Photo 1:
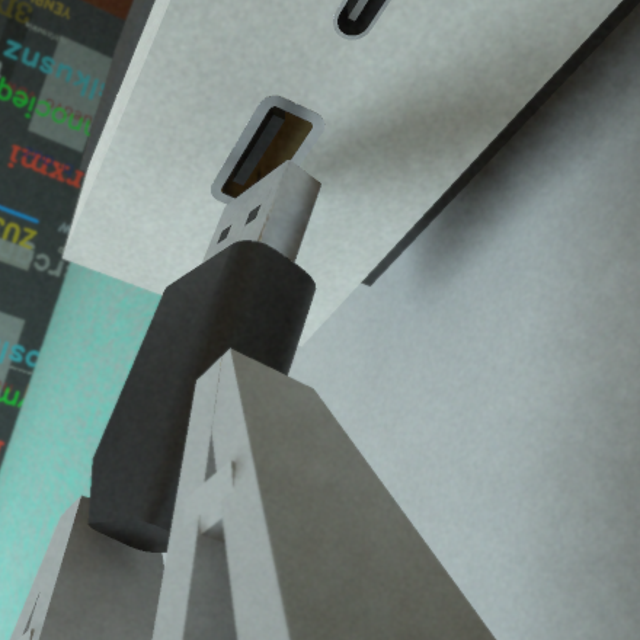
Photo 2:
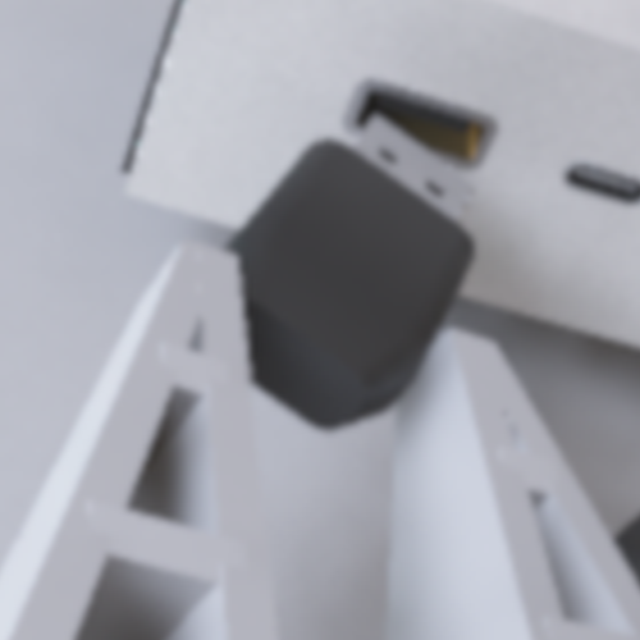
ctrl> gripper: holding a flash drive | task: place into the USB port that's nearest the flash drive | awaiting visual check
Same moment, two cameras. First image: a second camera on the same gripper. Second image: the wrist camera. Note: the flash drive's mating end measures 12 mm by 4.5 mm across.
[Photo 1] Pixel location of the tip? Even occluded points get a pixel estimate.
[271, 195]
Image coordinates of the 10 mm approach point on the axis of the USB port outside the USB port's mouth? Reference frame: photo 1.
[261, 220]
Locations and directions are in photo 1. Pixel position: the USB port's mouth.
[264, 159]
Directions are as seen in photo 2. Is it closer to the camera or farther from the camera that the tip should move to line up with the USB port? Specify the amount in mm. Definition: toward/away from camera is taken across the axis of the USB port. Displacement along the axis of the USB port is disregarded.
Closer, 0.9 mm
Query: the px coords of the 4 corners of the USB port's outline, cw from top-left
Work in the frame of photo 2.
[368, 86], [489, 125], [470, 163], [352, 126]
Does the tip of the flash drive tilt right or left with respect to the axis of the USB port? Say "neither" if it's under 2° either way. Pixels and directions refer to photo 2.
Right
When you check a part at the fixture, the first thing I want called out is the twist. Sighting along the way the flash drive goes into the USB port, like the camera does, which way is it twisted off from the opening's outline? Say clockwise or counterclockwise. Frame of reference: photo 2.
clockwise
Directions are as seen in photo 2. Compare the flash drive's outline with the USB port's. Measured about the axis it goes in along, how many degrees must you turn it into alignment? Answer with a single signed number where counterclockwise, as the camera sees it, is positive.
+11 degrees
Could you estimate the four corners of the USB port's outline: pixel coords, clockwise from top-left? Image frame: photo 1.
[272, 104], [315, 124], [258, 208], [219, 191]
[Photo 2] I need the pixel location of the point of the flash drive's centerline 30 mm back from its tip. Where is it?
[318, 314]
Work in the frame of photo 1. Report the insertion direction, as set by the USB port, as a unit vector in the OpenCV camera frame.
[0.10, -0.79, 0.61]
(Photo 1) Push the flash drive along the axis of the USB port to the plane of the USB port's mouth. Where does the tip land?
[272, 163]
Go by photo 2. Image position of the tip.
[414, 165]
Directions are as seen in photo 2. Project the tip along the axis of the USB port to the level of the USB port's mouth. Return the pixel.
[416, 133]
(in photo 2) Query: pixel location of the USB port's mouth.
[420, 125]
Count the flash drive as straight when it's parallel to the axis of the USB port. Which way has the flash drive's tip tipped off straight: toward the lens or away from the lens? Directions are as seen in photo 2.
Away from the lens, by 13°.
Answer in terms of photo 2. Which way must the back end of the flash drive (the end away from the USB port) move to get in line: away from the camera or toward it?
Away from the camera
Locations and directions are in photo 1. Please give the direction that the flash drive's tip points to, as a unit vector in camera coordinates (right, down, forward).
[0.33, -0.85, 0.40]
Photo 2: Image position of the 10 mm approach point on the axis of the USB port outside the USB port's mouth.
[416, 188]
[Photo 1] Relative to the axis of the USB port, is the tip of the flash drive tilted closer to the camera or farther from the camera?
Closer
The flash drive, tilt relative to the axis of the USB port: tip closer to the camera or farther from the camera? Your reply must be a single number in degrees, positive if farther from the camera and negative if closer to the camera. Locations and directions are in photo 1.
-11
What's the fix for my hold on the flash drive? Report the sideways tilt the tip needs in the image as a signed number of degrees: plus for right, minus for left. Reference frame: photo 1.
-15°
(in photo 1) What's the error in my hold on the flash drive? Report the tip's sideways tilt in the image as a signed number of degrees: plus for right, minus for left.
15°
